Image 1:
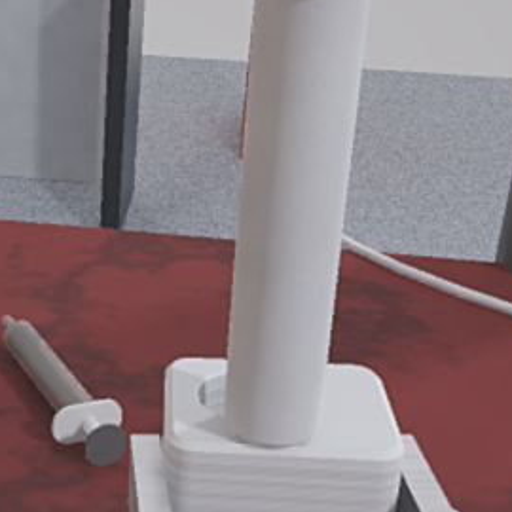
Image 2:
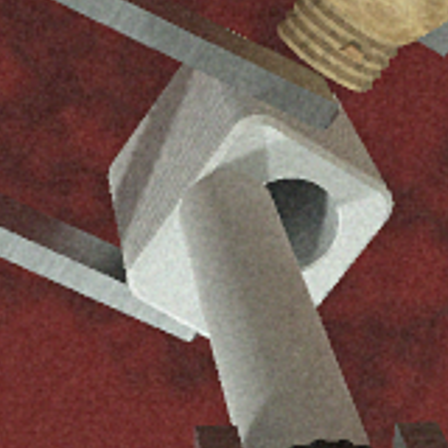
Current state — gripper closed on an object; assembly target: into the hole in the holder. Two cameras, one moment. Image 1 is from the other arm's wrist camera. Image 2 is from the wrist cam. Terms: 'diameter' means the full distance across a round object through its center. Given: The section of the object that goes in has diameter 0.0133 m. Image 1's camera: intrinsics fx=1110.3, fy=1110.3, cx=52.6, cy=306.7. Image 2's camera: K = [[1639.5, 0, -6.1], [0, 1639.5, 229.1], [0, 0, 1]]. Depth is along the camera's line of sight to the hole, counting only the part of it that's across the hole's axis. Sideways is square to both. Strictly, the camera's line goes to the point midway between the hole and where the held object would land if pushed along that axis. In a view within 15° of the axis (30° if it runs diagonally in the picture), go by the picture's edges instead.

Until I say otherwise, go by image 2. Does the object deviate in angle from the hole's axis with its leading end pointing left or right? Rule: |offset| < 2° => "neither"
neither

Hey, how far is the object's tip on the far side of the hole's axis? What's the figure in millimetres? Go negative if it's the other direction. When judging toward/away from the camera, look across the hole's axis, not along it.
-6

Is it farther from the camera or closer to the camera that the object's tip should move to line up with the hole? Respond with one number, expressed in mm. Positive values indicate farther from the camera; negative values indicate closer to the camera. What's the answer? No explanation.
6

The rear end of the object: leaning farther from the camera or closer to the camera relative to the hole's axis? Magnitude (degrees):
0°
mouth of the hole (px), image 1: [246, 394]
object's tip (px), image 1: [269, 425]
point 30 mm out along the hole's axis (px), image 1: [263, 202]
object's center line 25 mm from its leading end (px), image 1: [285, 261]
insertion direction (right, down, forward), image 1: [0.00, 0.90, 0.43]
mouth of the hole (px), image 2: [287, 226]
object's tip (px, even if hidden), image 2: [225, 211]
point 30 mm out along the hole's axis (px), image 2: [329, 329]
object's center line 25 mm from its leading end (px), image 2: [252, 294]
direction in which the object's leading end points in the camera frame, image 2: [-0.01, -0.43, 0.90]
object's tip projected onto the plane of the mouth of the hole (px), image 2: [225, 210]
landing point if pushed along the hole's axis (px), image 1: [269, 426]

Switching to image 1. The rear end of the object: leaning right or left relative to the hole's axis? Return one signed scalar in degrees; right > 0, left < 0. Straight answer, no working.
0
